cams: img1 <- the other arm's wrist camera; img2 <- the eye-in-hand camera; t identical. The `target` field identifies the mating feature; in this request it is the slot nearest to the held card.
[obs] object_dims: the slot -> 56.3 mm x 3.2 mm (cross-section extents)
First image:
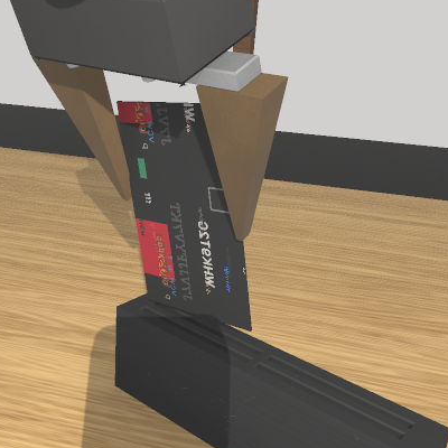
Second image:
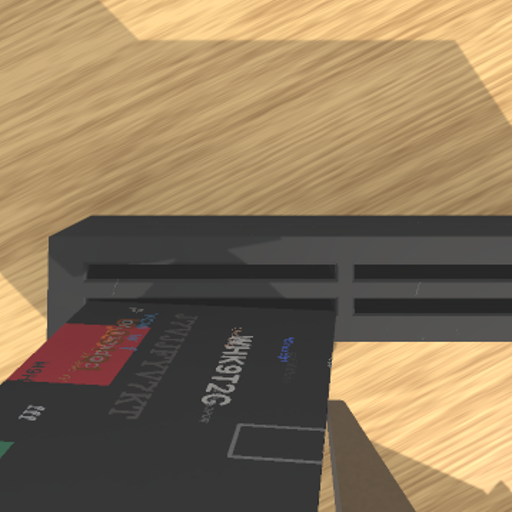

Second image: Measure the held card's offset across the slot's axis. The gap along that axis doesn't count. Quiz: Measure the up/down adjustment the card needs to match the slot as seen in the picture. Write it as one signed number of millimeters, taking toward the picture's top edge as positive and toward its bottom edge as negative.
-1.6 mm

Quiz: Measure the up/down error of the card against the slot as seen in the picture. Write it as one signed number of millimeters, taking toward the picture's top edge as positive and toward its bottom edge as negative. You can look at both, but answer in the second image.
+1.6 mm

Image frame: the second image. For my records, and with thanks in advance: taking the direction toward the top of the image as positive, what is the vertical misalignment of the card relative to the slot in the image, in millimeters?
+1.6 mm

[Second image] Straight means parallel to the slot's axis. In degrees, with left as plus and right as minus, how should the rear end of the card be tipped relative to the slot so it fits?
-8°

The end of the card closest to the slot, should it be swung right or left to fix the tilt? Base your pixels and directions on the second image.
It should be swung left.

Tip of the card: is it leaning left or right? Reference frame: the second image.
Right.

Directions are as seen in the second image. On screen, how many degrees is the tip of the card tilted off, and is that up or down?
7°, up
